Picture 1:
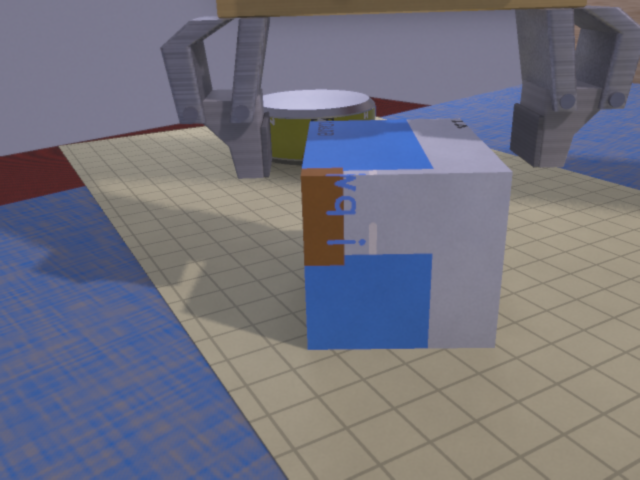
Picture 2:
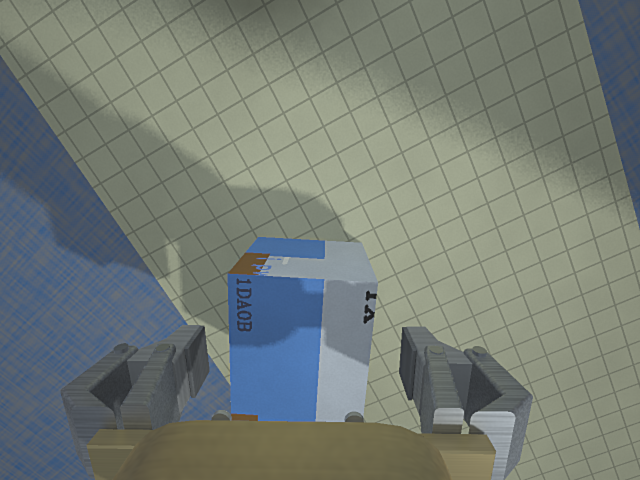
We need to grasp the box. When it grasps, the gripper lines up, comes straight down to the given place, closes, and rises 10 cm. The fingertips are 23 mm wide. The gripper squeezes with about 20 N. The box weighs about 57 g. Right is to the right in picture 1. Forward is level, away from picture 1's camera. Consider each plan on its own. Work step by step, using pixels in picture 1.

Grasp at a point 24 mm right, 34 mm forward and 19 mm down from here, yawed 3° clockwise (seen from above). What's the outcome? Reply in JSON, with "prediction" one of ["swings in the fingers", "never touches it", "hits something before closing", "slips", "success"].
Open fingertips: (341, 188) and (551, 183)
Their height above the table: 29 mm
Way in: a finger hits the box at (339, 122).
Answer: {"prediction": "hits something before closing"}

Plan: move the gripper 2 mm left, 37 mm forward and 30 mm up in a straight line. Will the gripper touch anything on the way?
Path of the gripper's tip: (396, 163) to (380, 56)
Height above the table: 48 mm to 79 mm
Nothing is in the way.
Answer: No
